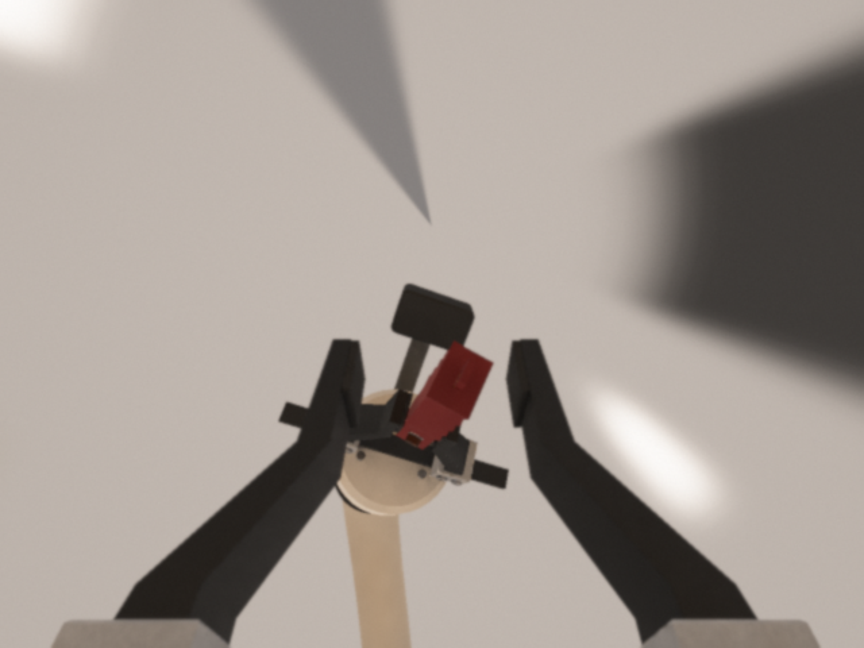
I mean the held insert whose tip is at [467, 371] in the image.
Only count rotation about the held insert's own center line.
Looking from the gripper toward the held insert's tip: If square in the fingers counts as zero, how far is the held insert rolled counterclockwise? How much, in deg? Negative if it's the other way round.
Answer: +11
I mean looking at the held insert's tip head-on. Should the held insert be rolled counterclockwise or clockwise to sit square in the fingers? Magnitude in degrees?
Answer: counterclockwise, 11 degrees
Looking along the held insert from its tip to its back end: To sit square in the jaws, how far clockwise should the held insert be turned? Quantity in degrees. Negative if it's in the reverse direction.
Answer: -11
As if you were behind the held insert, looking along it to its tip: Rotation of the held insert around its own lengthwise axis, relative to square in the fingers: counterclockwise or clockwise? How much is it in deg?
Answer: counterclockwise, 11 degrees
